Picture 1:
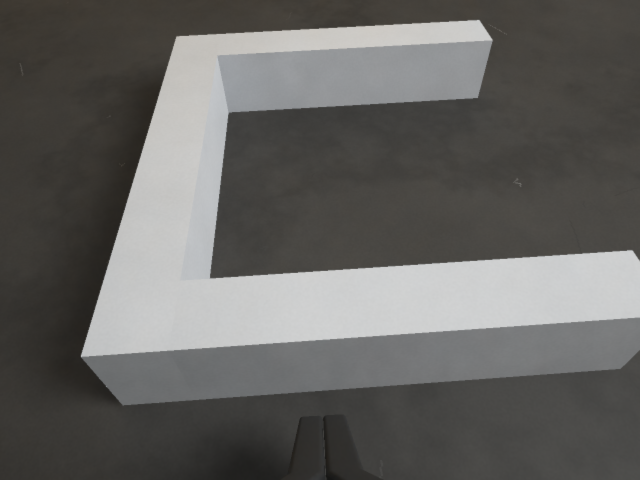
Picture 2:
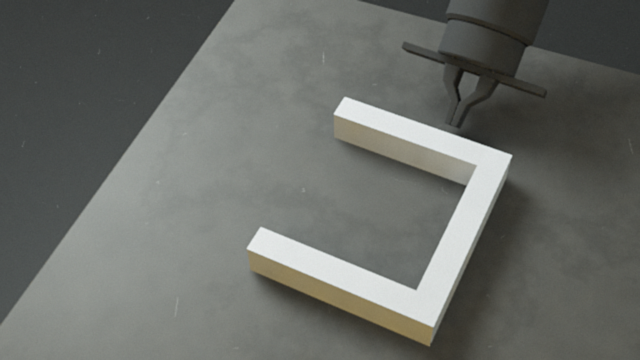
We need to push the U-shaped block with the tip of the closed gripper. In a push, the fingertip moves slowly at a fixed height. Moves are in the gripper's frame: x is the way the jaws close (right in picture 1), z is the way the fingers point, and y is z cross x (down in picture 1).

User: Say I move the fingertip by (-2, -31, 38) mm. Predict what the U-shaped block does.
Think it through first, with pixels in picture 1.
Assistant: The push goes from (324, 457) to (307, 285).
In picture 1, it goes mostly up.
The center of mass is at (297, 166).
The push's line passes through the center of mass.
Pushing up, through the center of mass, slides it with almost no turn.
Answer: It slides along with almost no turn.
